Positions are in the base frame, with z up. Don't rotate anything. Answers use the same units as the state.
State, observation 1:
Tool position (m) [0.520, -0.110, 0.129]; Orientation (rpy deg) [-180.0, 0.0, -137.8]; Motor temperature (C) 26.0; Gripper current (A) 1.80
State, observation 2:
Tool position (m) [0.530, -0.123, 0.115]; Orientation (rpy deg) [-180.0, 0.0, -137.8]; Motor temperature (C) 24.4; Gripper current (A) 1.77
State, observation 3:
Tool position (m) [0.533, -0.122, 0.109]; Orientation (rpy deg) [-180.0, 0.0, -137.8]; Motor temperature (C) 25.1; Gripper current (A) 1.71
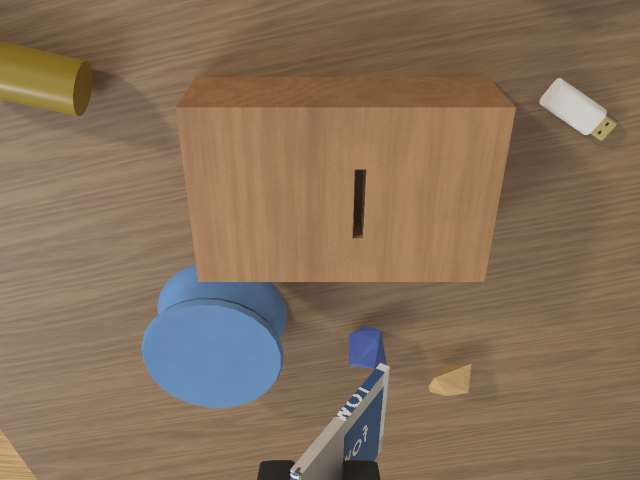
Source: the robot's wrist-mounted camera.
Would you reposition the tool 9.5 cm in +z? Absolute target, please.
[0.533, -0.122, 0.204]
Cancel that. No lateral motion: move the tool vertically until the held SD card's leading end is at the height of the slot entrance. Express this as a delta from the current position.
[0.000, 0.000, -0.082]
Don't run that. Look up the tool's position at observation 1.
[0.520, -0.110, 0.129]
